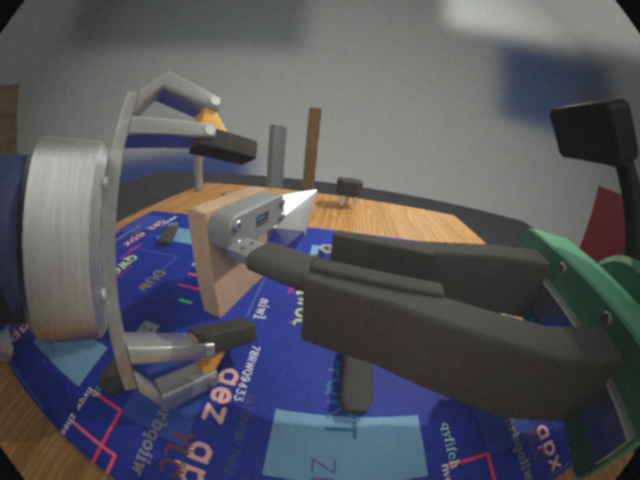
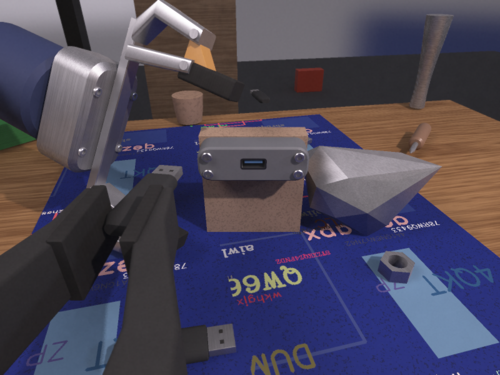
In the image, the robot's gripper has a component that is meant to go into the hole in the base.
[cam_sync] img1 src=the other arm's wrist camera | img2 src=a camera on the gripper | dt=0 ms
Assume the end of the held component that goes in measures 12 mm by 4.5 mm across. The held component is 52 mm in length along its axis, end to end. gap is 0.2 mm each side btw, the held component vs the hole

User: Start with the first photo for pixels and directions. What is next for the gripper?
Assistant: Swing the component's rear end 3° toward the top of the picture and 10° away from the viewer, pivoting on its leading end. Shift the component 15.6 mm toward the top of the picture and 38.2 mm away from the viewer. Then push it straight in.
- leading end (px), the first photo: [237, 247]
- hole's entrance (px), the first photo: [262, 219]
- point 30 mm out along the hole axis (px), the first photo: [311, 229]
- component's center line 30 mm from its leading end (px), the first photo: [300, 269]
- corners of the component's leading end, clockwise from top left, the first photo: [226, 247], [247, 237], [248, 246], [227, 257]
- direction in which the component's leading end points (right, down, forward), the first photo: [-0.88, -0.24, 0.40]
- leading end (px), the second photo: [171, 169]
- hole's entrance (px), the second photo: [253, 164]
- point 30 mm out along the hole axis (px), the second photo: [253, 193]
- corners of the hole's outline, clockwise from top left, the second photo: [241, 159], [265, 160], [265, 168], [242, 168]
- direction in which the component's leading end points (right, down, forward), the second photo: [0.18, -0.48, 0.86]
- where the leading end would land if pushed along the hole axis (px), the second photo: [176, 158]
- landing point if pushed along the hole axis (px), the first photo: [214, 240]

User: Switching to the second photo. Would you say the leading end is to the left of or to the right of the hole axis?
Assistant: left

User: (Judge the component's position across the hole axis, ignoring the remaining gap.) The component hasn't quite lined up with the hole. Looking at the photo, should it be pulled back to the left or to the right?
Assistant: It should be pulled back to the right.

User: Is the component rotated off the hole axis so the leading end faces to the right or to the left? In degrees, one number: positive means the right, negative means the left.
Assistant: 10
